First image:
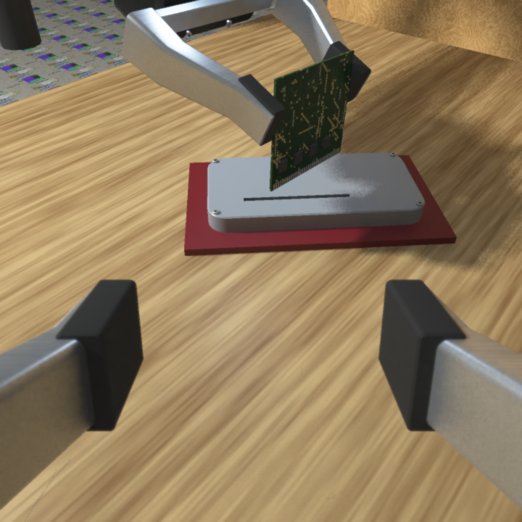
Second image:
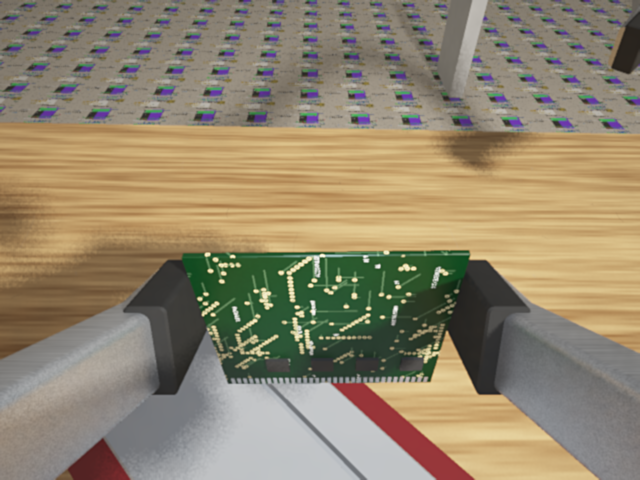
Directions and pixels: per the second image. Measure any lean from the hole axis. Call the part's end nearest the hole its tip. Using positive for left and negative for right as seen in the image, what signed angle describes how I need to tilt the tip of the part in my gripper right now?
3°
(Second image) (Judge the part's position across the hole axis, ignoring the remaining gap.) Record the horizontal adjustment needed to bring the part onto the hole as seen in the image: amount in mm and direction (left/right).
2.7 mm left
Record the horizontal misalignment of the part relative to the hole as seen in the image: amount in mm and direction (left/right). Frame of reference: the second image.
2.7 mm right
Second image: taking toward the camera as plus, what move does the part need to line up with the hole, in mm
+8.7 mm
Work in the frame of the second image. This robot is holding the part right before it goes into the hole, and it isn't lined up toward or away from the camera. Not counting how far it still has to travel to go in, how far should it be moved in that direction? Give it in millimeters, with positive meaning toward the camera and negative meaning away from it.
+8.7 mm
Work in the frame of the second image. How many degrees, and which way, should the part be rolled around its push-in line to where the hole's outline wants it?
44° clockwise.
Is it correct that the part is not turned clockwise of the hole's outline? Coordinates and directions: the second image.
Yes
